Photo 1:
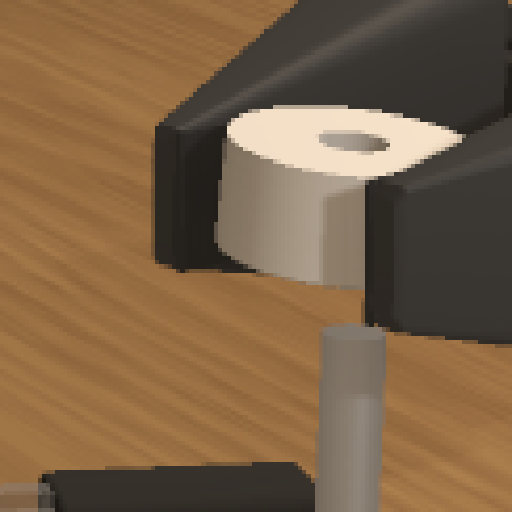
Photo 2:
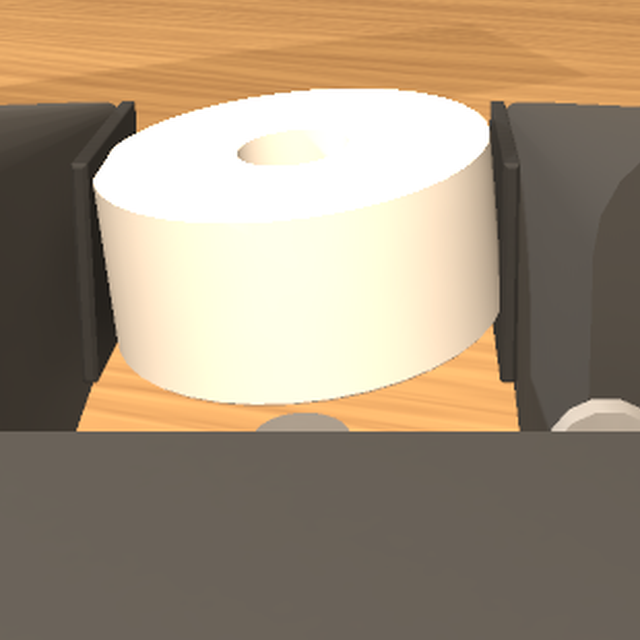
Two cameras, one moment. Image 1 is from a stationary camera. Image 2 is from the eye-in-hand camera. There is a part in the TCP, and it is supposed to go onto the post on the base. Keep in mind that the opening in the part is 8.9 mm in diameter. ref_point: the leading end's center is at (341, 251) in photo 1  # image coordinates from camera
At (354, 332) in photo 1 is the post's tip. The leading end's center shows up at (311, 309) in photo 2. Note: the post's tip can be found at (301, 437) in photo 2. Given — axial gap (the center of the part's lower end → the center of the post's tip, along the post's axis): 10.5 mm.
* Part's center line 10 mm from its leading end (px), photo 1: (350, 173)
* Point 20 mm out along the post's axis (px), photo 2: (296, 208)
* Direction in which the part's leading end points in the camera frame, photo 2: [0.09, 0.96, 0.25]
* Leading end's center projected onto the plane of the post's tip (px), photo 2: (314, 425)
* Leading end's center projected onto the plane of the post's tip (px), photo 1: (338, 333)
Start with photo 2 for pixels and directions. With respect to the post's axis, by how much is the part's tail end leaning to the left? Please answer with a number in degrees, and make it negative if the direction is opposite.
5.1
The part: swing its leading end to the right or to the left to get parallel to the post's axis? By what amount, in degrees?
Left, 5.1 deg
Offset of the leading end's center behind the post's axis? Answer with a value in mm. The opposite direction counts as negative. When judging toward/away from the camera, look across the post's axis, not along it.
1.9
